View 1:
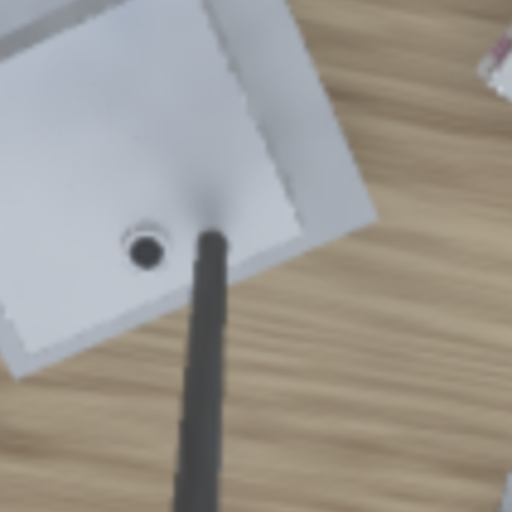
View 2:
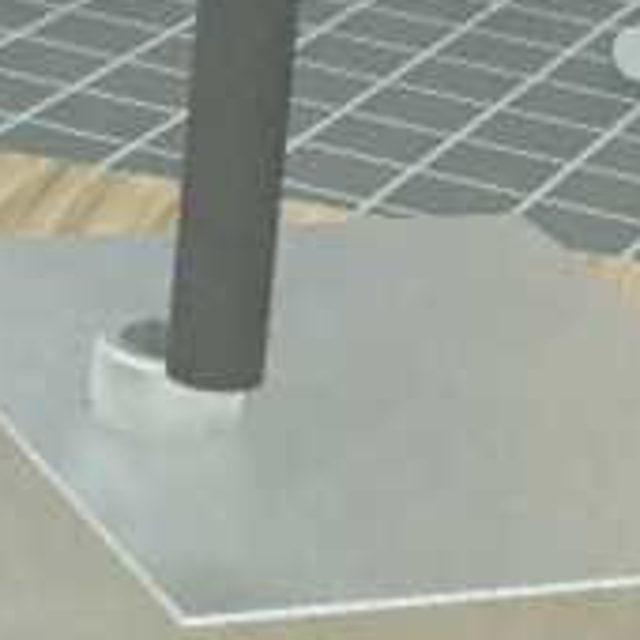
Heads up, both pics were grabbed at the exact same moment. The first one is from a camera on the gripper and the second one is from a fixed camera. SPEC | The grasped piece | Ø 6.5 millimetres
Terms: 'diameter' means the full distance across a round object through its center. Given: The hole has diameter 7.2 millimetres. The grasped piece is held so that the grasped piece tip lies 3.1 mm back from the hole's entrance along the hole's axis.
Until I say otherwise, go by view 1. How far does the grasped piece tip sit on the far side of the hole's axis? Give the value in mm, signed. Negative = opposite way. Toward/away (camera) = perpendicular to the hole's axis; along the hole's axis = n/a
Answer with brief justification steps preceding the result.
View 1: leading end at [212, 244], hole at [146, 253]
View 2: leading end at [214, 375], hole at [172, 339]
Let g be the gap along the axis, d the offset away from view 1's camera, and s the offset to the right in view 1
s ≈ 13.3 mm
In view 1 it looks -2.5 mm out along the axis: 0.32 g + 0.94 d - 0.06 s = -2.5
In view 2 it looks -2.0 mm out along the axis: 0.93 g - 0.01 d - 0.36 s = -2.0
Solving: g = 3.0 mm, d = -2.8 mm
Final answer: -2.8
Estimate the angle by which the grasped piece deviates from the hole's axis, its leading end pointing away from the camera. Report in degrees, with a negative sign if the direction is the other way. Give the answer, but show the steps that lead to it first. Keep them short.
Leading end at [212, 244]
50 mm back along its center line: [206, 343]
If it were straight, that would be at [218, 338]
The difference has a component of 5.3 px away from the camera
At about 5.44 px/mm, that's 5.3 / 5.44 = 1.0 mm
Its rear end leans asin(1.0 / 50) = 1° that way, so its leading end points toward the camera
Final answer: -1
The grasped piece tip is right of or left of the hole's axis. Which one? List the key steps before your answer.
Leading end at [212, 244], hole at [146, 253]
Gap along the axis ≈ 3.1 mm
Pushed straight in, it lands at [211, 239]
Its miss has a component of 65.5 px right
Scale that way ≈ 4.92 px/mm
Offset = 65.5 / 4.92 = 13.3 mm
Final answer: right
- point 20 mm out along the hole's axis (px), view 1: [144, 286]
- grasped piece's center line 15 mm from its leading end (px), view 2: [234, 154]
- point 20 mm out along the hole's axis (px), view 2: [202, 63]
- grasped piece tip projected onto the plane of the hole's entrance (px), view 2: [209, 419]
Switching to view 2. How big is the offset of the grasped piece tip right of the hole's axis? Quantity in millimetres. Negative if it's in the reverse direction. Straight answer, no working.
3.1
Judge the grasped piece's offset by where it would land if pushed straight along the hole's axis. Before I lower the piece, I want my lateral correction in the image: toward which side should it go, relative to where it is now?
The left.
